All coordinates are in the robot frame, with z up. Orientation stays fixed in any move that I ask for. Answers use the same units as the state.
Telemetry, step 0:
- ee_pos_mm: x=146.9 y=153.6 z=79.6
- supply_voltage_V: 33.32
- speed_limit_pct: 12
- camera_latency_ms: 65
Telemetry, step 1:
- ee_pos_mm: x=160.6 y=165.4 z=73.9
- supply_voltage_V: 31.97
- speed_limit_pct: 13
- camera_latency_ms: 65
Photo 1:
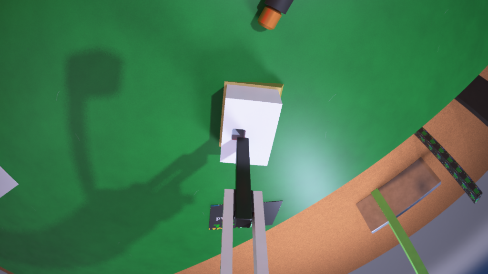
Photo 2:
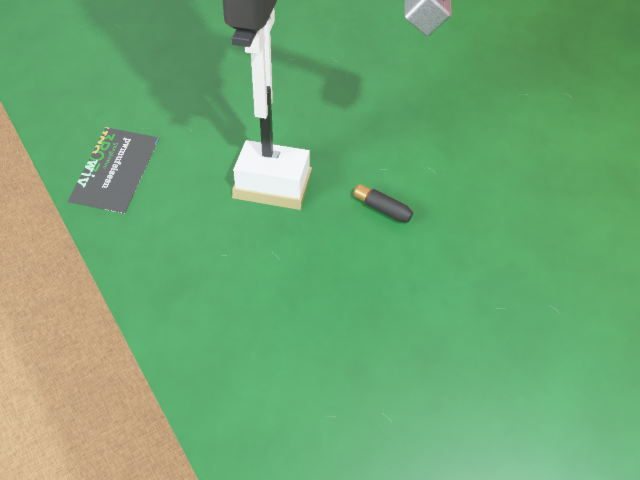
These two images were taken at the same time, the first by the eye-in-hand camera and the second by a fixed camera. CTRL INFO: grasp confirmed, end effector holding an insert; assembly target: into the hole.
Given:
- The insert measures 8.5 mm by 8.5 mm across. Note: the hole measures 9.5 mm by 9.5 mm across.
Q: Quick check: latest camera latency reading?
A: 65 ms
